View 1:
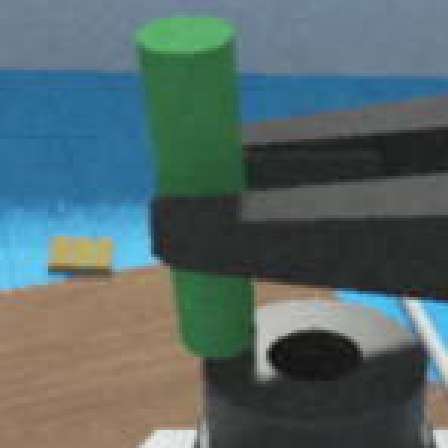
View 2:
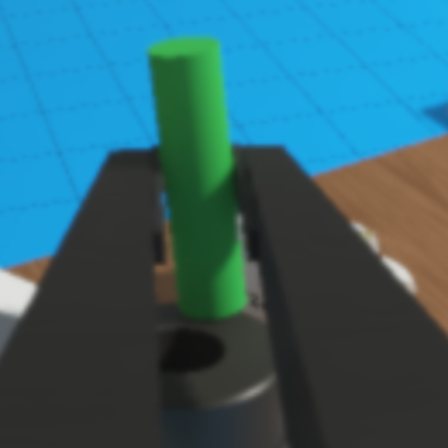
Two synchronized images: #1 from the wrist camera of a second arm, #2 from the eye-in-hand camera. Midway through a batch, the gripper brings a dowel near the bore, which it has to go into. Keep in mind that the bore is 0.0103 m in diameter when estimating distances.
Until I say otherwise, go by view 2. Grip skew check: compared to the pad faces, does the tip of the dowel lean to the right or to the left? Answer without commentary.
Right
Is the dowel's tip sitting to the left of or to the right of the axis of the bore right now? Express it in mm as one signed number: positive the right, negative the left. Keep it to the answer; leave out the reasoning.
3.7
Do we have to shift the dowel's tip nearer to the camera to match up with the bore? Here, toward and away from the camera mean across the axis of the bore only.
Yes
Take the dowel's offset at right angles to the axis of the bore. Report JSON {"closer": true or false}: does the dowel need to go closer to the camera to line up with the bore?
{"closer": true}
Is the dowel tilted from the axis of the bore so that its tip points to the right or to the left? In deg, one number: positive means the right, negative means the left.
6
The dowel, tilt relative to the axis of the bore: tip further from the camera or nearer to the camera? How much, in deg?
1 degree nearer
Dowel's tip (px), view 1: (218, 334)
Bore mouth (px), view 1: (314, 354)
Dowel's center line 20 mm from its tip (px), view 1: (200, 168)
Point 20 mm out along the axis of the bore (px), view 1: (314, 178)
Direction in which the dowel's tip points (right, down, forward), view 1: [0.02, 0.75, 0.66]
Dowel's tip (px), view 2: (212, 303)
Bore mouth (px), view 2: (181, 349)
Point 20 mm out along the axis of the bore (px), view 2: (179, 191)
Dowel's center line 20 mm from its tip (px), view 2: (195, 151)
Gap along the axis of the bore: 0.6 mm
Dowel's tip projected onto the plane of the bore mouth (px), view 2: (212, 307)
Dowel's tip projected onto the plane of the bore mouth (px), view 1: (219, 338)
